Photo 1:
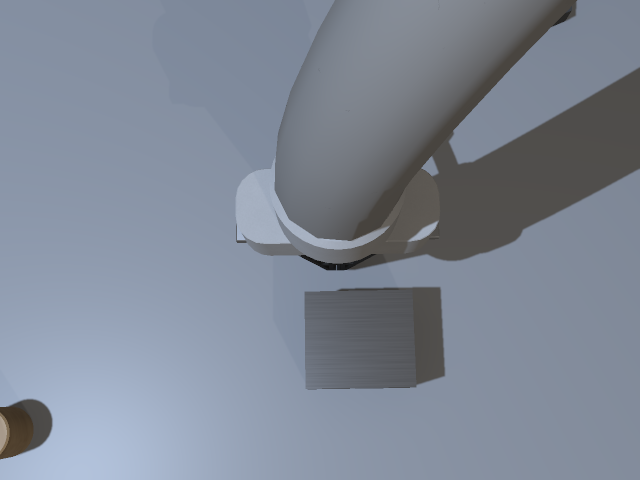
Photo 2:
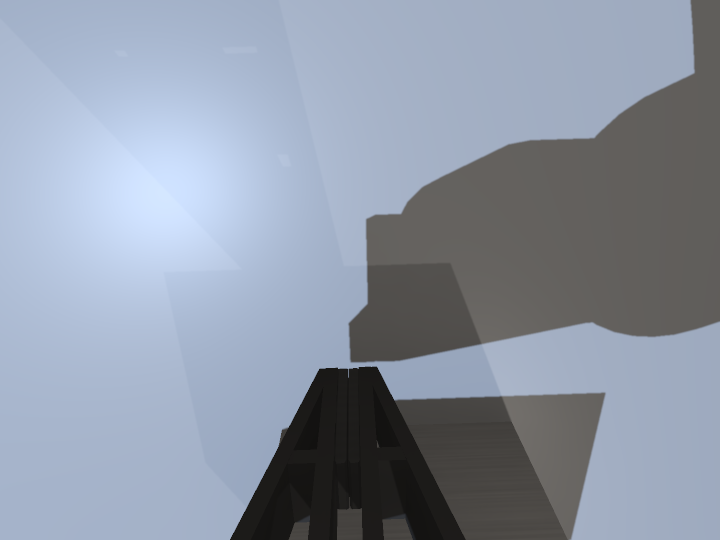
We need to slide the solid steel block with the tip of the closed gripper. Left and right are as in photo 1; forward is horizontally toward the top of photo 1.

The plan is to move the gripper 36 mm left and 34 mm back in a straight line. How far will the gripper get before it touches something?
About 29 mm
